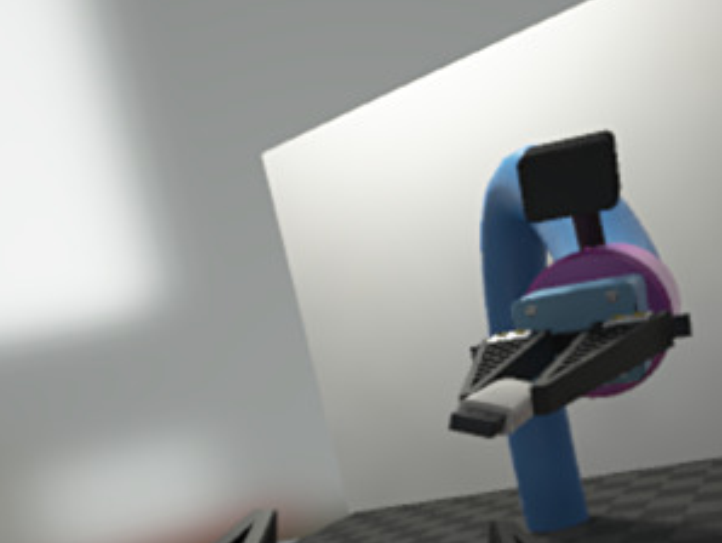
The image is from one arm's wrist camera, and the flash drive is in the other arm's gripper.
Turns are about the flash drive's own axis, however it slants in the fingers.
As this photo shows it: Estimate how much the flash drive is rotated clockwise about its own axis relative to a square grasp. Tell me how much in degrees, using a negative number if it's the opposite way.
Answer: 18
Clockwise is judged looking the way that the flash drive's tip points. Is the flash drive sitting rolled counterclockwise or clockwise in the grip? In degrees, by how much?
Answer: 18° counterclockwise
